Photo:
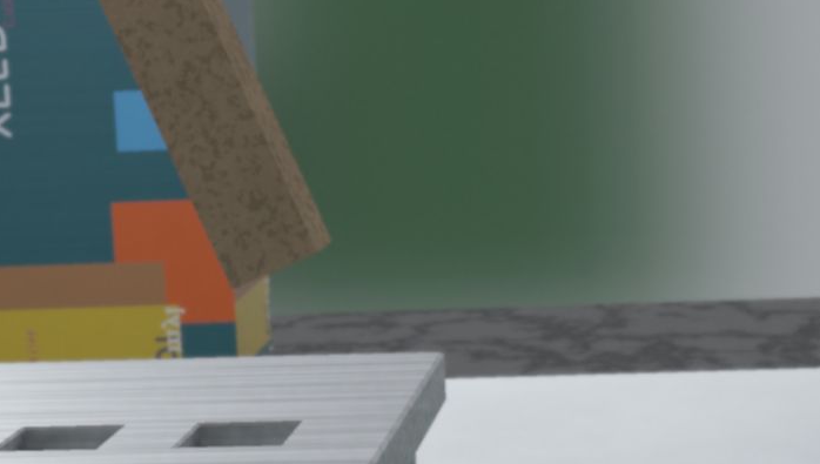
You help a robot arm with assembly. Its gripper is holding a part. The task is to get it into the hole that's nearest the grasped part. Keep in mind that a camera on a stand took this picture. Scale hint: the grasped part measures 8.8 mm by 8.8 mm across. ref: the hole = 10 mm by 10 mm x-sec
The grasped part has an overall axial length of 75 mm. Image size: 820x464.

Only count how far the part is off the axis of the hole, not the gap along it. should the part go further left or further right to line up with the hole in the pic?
further left
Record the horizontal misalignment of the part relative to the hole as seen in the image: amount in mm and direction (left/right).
5.1 mm right
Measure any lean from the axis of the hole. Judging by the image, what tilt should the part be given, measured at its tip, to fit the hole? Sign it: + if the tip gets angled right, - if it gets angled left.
-21°
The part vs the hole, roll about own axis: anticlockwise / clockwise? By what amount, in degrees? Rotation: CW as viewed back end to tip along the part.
Anticlockwise, 1 deg
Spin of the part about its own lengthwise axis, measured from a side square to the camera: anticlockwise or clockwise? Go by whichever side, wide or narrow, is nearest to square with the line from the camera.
Clockwise
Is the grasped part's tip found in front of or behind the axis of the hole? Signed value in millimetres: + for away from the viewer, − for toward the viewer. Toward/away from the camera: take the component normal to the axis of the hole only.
-0.9
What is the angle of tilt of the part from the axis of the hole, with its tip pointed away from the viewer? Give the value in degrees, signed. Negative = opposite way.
-5
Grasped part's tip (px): (282, 265)
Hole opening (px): (238, 433)
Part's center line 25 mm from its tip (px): (172, 23)
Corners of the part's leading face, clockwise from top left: (231, 290), (250, 277), (331, 240), (317, 252)
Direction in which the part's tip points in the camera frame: [0.41, 0.91, 0.05]
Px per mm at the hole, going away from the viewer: 2.3
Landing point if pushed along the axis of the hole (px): (292, 432)
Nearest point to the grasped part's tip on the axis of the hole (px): (228, 267)
